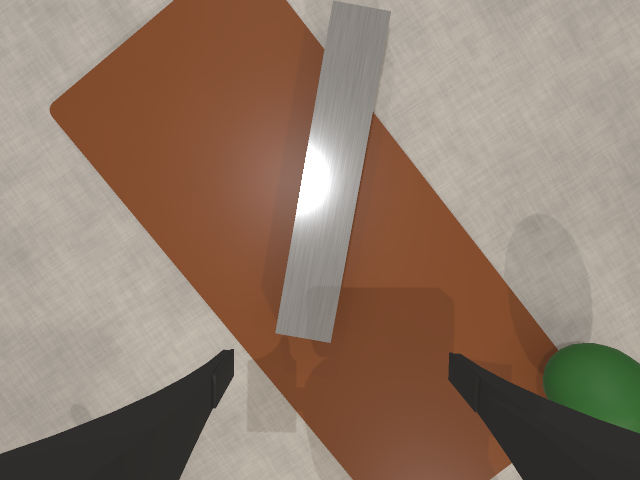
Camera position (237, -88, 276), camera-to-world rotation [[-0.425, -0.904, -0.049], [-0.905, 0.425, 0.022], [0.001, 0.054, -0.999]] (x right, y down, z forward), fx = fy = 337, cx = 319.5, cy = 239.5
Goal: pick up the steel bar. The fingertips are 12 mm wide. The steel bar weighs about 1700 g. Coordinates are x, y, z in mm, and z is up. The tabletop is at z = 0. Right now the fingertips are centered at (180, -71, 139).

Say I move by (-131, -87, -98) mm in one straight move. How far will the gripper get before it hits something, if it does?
About 166 mm

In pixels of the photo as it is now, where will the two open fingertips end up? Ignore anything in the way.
(457, 416) and (581, 418)

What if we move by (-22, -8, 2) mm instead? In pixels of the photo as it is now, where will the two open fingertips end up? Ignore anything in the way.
(274, 401) and (489, 405)

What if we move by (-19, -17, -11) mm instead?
(293, 373) and (491, 376)

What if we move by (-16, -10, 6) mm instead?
(270, 393) and (493, 396)

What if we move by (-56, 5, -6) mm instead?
(282, 473) and (483, 476)

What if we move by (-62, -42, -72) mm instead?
(366, 374) and (506, 376)

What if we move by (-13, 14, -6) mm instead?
(221, 396) and (425, 399)

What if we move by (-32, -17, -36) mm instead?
(306, 374) and (476, 377)
